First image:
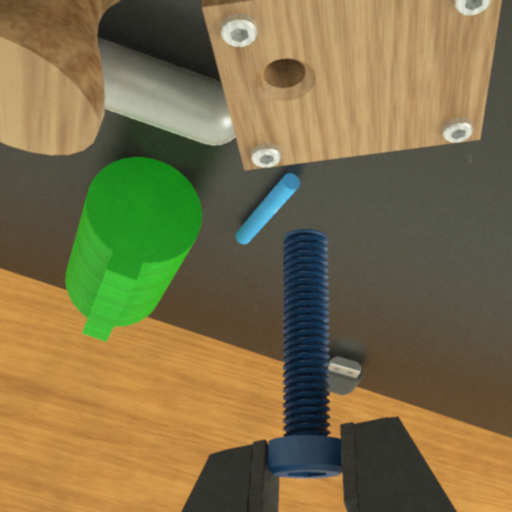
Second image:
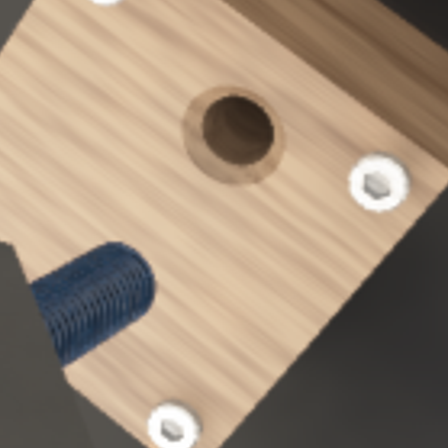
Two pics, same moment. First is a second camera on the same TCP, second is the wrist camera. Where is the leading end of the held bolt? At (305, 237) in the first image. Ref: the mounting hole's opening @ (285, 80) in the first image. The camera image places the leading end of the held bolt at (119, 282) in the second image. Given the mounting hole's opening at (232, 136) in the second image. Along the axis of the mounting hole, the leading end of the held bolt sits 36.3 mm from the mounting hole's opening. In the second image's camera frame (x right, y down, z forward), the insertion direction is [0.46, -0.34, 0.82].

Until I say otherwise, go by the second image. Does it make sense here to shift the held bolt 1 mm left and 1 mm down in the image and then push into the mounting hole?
No. That move goes the wrong way. Tilt the held bolt's tail end 4.2° right and 9.1° down in the image, pivoting on its tip. Shift the held bolt 1 mm left and 1 mm up in the image. Then push it straight in.
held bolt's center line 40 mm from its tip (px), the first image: (306, 468)
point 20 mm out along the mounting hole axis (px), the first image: (294, 164)
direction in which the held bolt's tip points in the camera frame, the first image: [-0.01, -0.96, 0.29]
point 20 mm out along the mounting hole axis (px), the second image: (171, 204)
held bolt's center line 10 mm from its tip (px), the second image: (72, 310)
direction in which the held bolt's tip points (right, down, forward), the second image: [0.52, -0.17, 0.84]
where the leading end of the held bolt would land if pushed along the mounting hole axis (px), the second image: (238, 146)
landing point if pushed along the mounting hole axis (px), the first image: (287, 76)
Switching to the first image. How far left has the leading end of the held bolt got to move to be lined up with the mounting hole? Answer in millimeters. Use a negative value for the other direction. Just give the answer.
1
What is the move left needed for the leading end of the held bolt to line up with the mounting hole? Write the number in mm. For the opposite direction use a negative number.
1
